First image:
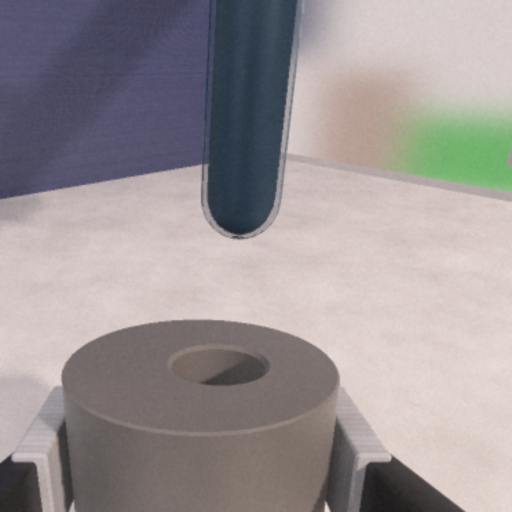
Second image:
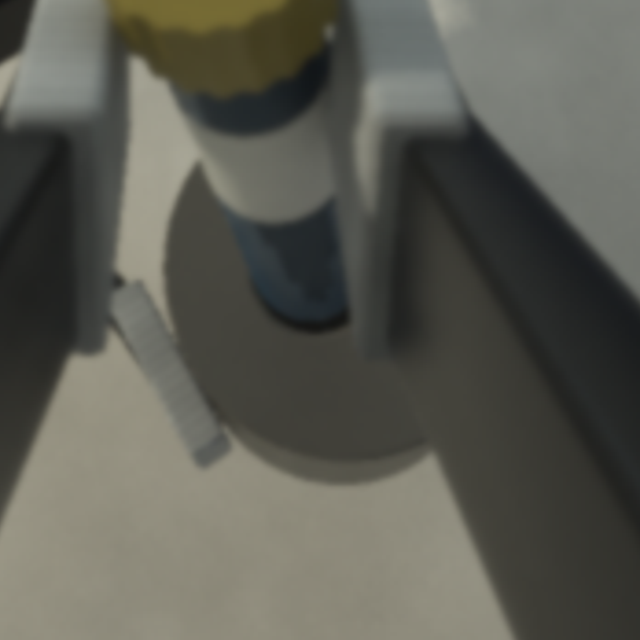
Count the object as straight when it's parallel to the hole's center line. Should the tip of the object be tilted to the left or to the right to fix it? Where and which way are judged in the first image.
The tip should be tilted to the right.
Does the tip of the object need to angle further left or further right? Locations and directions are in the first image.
Further right
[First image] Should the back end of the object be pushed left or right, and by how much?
Left, 2°
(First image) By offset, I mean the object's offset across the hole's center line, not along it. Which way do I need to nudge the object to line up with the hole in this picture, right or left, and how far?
Left, 3.0 mm
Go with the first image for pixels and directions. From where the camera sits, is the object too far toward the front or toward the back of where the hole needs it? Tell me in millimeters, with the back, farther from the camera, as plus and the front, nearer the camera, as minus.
+5.0 mm
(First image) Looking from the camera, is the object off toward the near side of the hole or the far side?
Far side
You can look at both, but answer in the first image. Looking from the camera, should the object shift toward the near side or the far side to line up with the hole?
Near side
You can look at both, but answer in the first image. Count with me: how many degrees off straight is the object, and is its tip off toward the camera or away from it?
5 degrees, away from the camera.
